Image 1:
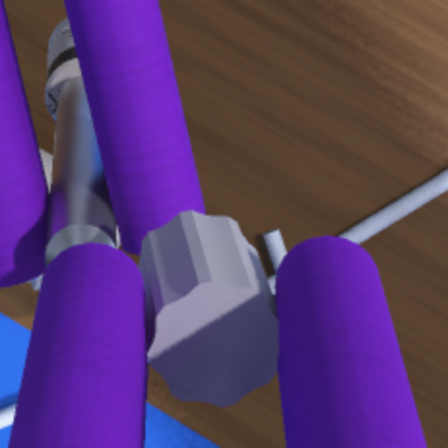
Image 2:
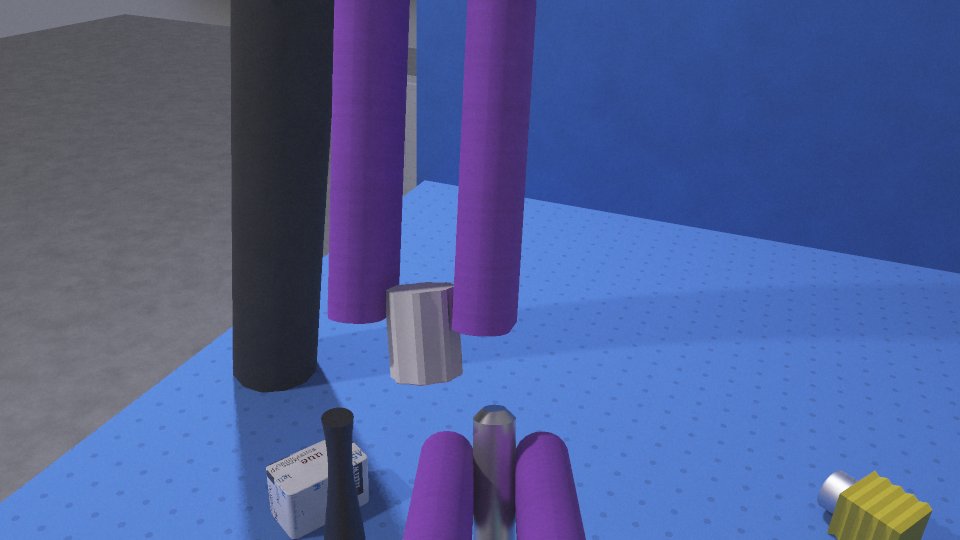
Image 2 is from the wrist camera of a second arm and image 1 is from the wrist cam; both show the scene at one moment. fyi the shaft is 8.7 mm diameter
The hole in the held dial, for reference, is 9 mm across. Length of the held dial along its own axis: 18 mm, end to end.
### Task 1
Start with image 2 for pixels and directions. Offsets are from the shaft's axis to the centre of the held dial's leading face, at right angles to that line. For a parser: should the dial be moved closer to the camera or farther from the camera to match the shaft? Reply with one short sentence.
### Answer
It should be moved closer to the camera.
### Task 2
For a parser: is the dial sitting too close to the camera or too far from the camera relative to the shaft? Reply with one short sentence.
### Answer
It is too far from the camera.
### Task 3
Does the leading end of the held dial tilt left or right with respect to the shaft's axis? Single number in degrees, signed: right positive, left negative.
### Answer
3
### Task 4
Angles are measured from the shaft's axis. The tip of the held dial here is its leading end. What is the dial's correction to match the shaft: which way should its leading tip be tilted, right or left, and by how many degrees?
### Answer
Left, 3 degrees
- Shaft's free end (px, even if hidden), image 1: (80, 264)
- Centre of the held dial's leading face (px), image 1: (195, 267)
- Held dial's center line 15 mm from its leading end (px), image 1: (213, 330)
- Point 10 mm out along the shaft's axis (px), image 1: (79, 303)
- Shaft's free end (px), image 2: (494, 408)
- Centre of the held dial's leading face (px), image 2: (427, 376)
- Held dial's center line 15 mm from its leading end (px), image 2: (421, 303)
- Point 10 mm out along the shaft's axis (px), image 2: (494, 360)
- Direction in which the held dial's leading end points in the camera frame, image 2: [0.06, 0.99, 0.12]
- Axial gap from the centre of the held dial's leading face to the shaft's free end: 6.5 mm
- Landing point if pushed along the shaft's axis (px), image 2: (427, 407)
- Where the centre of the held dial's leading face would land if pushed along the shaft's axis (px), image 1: (192, 242)
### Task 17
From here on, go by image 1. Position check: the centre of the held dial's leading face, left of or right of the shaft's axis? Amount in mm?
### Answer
Right, 13.5 mm
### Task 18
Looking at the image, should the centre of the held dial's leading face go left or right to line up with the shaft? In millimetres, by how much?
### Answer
Left, 13.5 mm
